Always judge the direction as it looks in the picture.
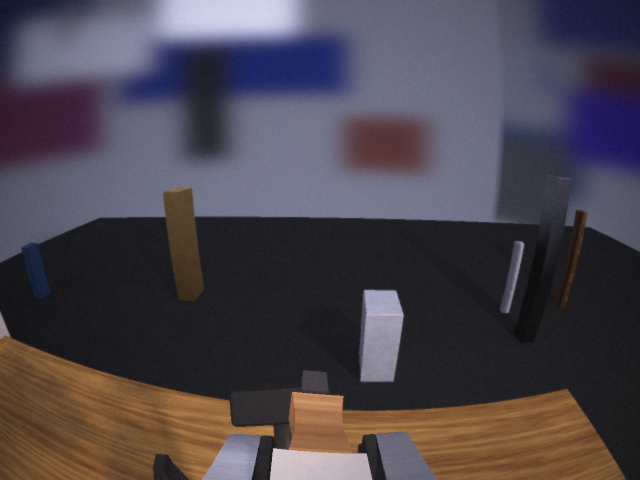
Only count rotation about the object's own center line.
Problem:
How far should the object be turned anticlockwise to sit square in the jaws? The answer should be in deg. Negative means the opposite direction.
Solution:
8
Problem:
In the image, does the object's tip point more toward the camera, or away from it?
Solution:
Away
